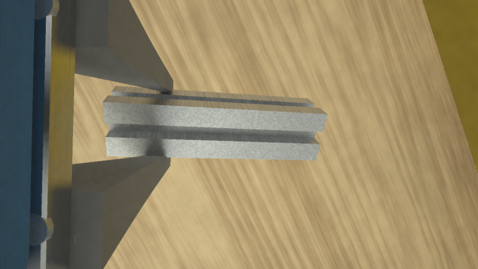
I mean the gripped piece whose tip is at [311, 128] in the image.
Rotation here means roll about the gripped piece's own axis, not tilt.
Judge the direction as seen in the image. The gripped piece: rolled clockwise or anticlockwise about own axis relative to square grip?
Clockwise

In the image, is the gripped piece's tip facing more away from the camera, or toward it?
Away

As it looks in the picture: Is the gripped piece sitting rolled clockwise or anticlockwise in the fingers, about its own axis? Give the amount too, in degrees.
Clockwise, 22 deg

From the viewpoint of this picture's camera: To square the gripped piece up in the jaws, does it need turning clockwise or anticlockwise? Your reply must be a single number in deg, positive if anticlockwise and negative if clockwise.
22

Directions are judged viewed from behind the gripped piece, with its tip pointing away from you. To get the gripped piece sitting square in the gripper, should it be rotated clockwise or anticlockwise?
Anticlockwise
